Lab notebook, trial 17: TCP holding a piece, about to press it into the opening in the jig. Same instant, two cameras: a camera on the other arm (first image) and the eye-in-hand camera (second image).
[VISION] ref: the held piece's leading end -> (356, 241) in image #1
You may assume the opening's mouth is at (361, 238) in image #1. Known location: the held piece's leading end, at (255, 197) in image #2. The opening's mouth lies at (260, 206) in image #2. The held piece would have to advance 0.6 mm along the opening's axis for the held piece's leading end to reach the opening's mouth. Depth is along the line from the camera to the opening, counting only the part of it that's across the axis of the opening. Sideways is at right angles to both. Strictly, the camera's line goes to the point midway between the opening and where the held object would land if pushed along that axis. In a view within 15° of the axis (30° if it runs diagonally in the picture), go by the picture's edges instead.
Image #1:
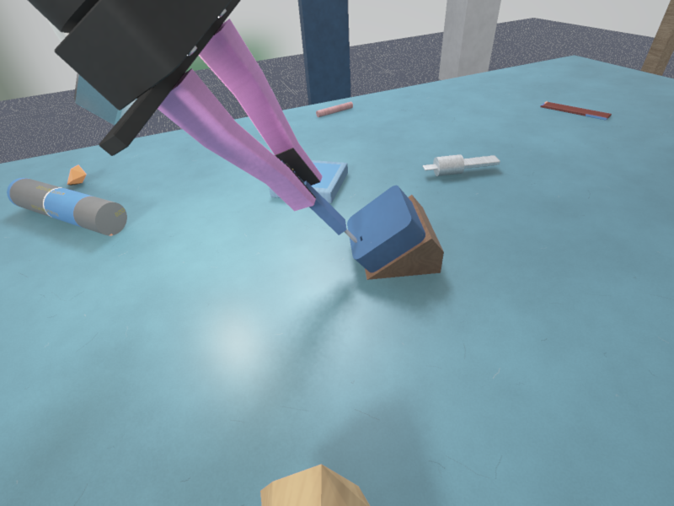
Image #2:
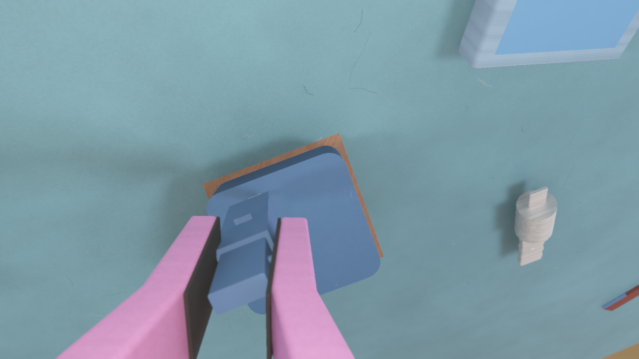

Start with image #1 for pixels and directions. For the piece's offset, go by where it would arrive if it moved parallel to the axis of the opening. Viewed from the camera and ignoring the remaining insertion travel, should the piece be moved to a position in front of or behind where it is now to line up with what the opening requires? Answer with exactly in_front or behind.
in_front
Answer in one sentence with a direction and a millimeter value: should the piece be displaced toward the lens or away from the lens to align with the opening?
It should be displaced 1.0 mm toward the lens.
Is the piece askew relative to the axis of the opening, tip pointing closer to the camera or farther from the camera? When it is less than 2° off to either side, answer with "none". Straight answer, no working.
Closer
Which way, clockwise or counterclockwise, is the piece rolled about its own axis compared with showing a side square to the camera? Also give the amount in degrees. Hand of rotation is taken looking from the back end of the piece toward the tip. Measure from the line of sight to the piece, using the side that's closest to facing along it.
Hard to tell from this view: somewhere between 65° clockwise and 2° clockwise. I'd look again from closer, or from another side.
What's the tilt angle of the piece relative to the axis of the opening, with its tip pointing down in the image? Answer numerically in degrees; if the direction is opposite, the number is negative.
1
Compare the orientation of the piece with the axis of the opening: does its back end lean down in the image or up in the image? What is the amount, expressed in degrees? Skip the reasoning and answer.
Up, 1°
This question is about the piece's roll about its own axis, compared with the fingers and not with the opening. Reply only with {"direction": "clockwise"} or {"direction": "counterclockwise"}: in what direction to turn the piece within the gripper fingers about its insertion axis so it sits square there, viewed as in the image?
{"direction": "clockwise"}
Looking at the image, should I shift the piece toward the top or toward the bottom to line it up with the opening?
Shift it toward the top of the image.
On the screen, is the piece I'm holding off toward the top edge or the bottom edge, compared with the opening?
bottom
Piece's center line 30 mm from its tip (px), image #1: (327, 212)
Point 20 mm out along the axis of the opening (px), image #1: (342, 220)
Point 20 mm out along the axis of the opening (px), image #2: (255, 225)
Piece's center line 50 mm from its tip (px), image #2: (247, 248)
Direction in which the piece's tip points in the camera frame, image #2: [-0.10, -0.19, 0.98]
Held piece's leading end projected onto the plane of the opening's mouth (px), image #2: (255, 196)
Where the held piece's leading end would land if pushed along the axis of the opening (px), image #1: (357, 241)
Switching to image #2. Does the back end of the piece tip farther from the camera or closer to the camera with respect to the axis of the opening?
Closer
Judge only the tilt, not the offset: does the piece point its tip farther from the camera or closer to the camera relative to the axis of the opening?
Farther
